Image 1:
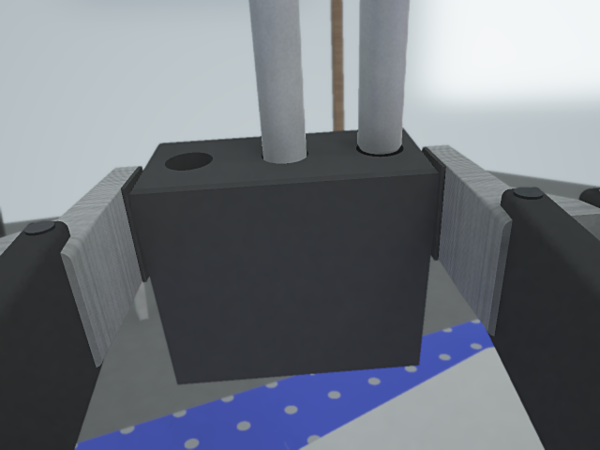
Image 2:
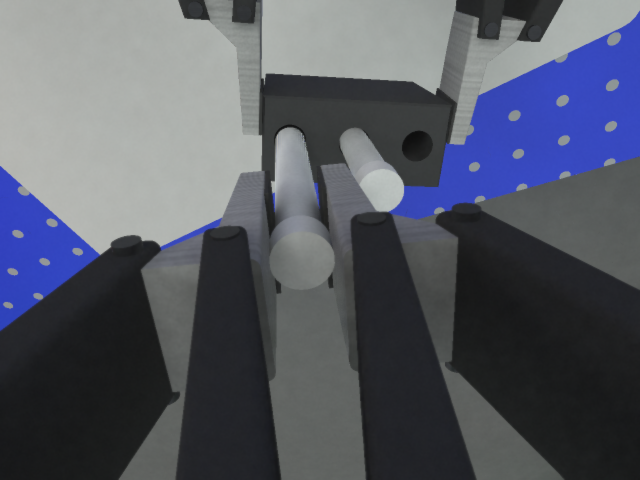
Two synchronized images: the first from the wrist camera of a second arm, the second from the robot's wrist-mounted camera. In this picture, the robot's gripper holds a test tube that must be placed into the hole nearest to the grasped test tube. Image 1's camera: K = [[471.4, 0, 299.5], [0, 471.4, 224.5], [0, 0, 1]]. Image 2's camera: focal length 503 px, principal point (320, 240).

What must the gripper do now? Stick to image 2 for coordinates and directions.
It's lined up and straight, so guide it straight in.
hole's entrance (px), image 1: (379, 148)
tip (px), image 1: (379, 147)
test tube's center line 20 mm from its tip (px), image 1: (382, 64)
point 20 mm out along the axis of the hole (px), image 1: (382, 64)
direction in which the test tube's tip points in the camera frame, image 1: [0.05, 0.87, 0.50]
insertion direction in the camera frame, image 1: [0.05, 0.87, 0.50]
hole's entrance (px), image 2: (290, 140)
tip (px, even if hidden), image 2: (290, 141)
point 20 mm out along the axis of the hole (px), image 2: (291, 155)
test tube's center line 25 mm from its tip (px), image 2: (292, 161)
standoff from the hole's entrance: 0.2 mm
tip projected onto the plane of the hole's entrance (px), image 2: (290, 141)
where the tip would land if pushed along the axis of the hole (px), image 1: (379, 147)
